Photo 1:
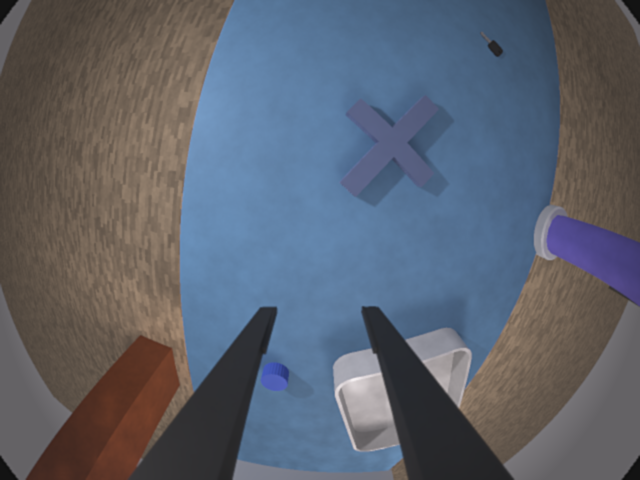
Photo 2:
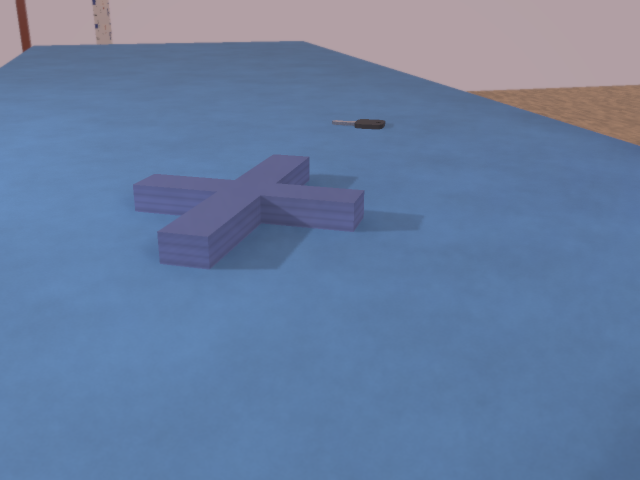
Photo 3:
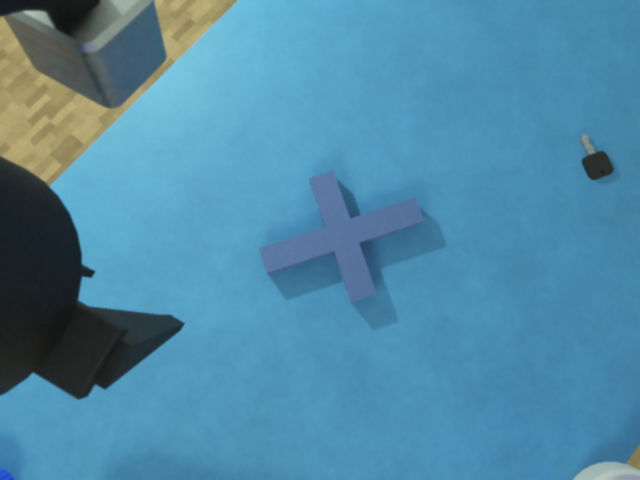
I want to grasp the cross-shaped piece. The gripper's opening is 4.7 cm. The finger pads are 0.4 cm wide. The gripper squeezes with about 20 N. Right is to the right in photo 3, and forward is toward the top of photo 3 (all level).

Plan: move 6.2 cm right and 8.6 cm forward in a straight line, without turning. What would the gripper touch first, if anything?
Nothing
